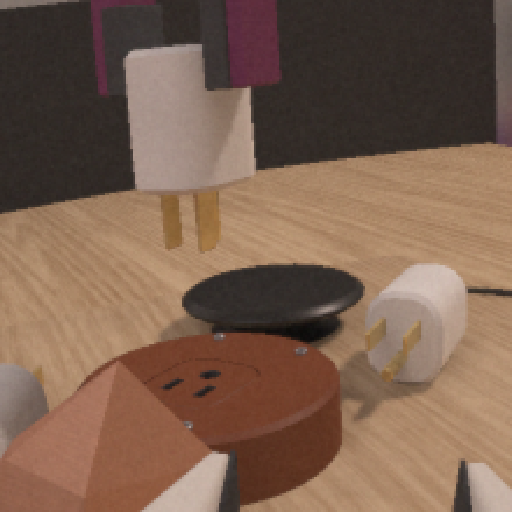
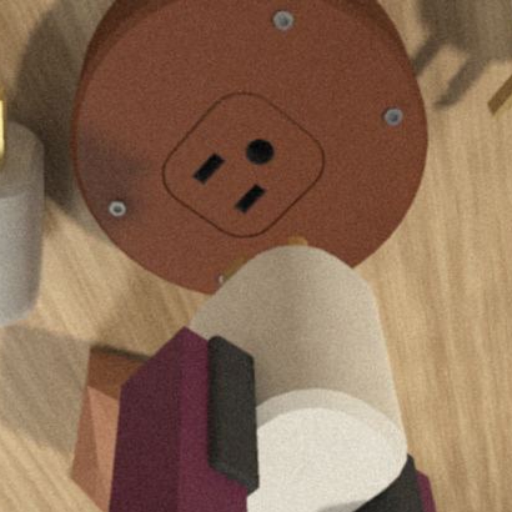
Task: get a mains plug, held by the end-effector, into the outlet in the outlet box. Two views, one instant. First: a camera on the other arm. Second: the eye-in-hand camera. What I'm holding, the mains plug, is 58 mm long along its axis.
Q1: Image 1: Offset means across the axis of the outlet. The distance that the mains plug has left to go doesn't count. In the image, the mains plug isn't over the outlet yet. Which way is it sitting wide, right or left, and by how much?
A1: Right, 5 mm

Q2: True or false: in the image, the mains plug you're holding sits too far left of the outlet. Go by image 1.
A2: False

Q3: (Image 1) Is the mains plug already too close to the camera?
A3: No
